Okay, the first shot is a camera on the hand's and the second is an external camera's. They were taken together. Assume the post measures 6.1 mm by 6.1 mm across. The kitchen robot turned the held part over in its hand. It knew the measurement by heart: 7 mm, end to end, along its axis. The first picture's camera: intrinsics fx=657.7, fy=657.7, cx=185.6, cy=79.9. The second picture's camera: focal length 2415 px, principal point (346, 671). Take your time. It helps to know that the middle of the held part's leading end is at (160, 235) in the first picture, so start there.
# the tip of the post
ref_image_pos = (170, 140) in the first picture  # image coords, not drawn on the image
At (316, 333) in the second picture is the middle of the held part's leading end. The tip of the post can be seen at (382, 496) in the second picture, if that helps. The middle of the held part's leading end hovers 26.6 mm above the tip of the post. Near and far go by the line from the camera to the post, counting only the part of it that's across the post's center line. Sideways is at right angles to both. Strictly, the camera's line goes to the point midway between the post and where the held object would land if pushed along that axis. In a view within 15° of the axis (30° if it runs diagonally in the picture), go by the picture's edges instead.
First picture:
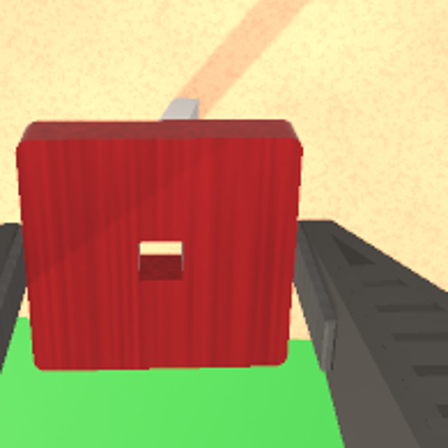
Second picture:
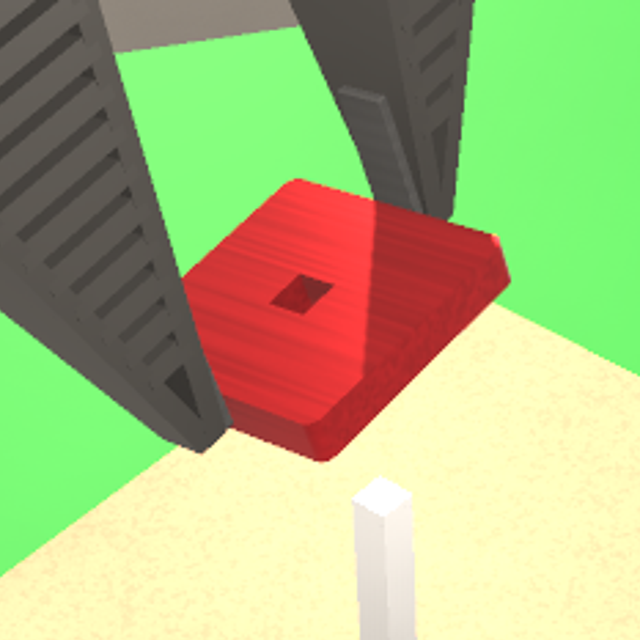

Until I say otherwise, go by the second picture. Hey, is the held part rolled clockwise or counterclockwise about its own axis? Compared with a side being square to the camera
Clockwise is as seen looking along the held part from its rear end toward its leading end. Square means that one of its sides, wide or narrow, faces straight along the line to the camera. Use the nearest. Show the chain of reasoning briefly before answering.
Across its leading end, its midline runs from (219, 425) to (408, 245)
Square to the camera, that would run from (179, 385) to (454, 280)
So it's rolled about 35° counterclockwise
So: Counterclockwise
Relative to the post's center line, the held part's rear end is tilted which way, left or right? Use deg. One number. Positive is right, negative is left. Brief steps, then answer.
Leading end at (316, 333)
10 mm back along its center line: (294, 276)
If it were straight, that would be at (312, 274)
The difference has a component of 17.7 px left
At about 7.49 px/mm, that's 17.7 / 7.49 = 2.4 mm
Its rear end leans asin(2.4 / 10) = 14° that way, so its leading end points right
So: -14
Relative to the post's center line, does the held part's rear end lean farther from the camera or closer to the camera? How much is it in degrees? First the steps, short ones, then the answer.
Leading end at (316, 333)
10 mm back along its center line: (294, 276)
If it were straight, that would be at (312, 274)
The difference has a component of 1.0 px farther from the camera
At about 4.6 px/mm, that's 1.0 / 4.6 = 0.2 mm
Its rear end leans asin(0.2 / 10) = 1° that way, so its leading end points closer to the camera
So: Farther, 1 deg
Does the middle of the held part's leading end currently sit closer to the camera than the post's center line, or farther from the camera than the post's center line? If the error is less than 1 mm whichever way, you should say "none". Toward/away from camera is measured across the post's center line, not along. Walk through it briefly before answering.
The second picture: leading end at (316, 333), post at (382, 496)
The first picture: leading end at (160, 235), post at (170, 140)
Let g be the gap along the axis, d the offset away from the second picture's camera, and s the offset to the right in the second picture
s ≈ -7.9 mm
In the second picture it looks 22.5 mm out along the axis: 0.74 g + 0.68 d + 0.01 s = 22.5
In the first picture it looks 13.9 mm out along the axis: 0.27 g + 0.91 d - 0.32 s = 13.9
Solving: g = 26.2 mm, d = 4.7 mm
So: Farther
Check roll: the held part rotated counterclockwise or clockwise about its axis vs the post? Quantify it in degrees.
Counterclockwise, 1 deg
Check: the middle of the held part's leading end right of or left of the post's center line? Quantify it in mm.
Left, 7.9 mm
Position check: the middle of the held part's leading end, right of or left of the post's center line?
Left
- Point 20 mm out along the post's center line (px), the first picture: (154, 169)
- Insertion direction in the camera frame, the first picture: [0.11, -0.15, 0.98]
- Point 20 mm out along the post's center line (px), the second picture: (377, 388)
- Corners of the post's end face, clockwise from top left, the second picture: (351, 498), (380, 476), (412, 494), (383, 516)
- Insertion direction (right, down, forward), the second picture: [0.04, 0.69, 0.73]
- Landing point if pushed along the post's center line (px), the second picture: (326, 478)
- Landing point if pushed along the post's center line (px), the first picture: (180, 184)
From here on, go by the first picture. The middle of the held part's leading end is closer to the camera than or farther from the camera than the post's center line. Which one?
Farther
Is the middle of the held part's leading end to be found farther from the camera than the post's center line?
Yes
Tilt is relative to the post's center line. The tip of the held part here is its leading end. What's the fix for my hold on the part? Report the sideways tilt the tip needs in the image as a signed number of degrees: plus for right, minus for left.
12°
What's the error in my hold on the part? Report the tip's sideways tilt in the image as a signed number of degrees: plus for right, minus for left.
-12°
